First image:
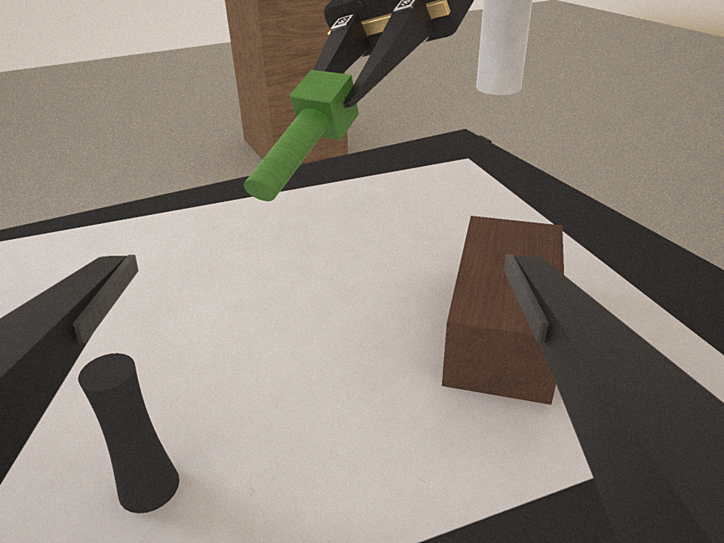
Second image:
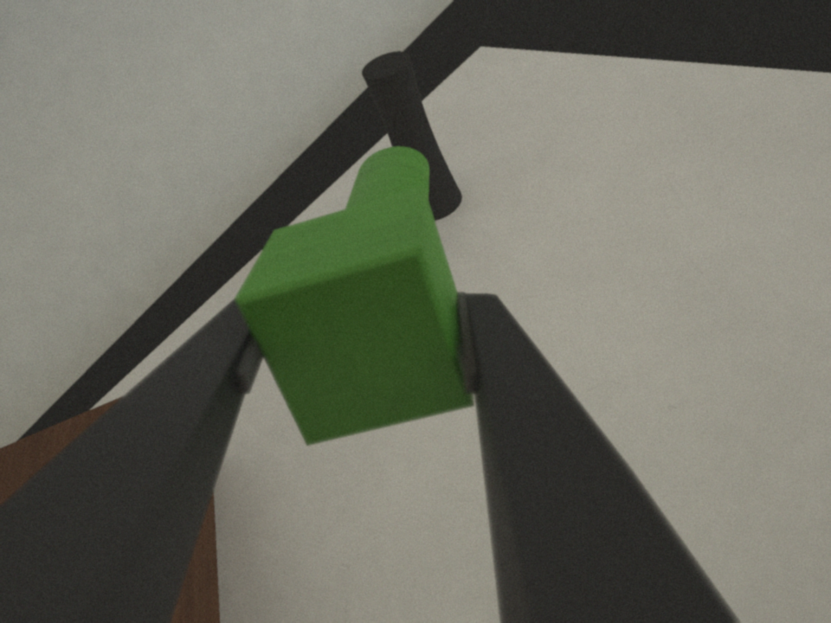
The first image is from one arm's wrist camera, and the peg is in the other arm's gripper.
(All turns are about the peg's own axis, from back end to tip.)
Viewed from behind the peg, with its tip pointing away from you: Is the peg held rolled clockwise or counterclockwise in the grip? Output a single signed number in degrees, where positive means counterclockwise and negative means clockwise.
17
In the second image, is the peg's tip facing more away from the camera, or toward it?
Away
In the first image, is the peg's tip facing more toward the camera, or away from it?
Toward
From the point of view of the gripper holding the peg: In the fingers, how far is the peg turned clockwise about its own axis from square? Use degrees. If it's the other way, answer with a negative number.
-17
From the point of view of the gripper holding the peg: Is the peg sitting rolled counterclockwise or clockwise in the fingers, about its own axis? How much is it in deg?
17° counterclockwise
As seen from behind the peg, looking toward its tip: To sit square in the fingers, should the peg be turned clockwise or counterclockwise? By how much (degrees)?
17° clockwise
